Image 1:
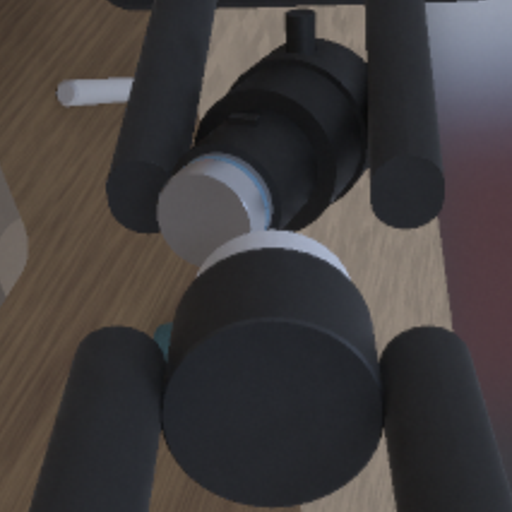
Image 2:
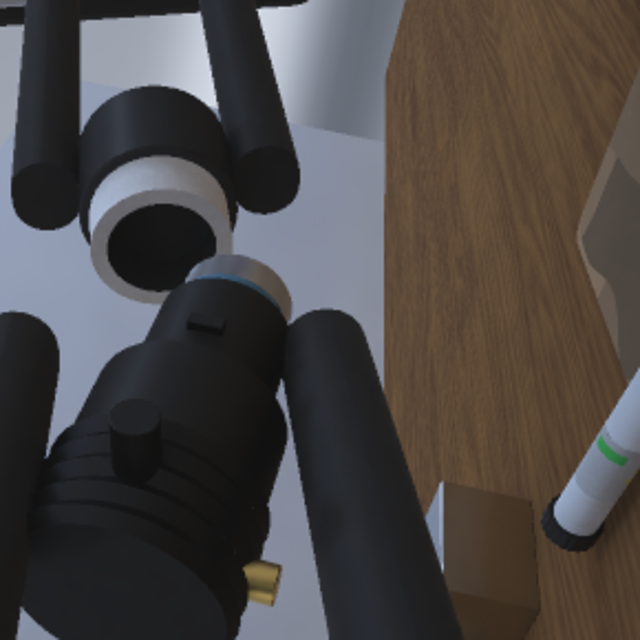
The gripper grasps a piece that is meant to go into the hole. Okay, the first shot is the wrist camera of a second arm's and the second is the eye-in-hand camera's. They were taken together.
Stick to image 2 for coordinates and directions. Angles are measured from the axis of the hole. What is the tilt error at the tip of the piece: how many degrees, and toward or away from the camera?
2.6° away from the camera
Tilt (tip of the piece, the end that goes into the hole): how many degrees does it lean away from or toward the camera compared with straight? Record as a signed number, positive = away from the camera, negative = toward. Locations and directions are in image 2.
2.6°
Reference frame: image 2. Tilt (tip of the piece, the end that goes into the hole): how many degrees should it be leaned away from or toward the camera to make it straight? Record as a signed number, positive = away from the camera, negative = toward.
-2.6°
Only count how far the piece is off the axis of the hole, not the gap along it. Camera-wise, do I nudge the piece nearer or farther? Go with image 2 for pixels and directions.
farther
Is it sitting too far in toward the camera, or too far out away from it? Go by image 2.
Too far in toward the camera
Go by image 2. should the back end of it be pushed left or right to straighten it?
right
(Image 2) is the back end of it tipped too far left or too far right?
left
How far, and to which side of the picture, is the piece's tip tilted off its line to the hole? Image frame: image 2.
20.7° to the right
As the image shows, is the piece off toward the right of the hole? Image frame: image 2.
Yes
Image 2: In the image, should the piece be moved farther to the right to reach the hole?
No
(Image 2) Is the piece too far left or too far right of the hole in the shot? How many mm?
Right, 8.9 mm
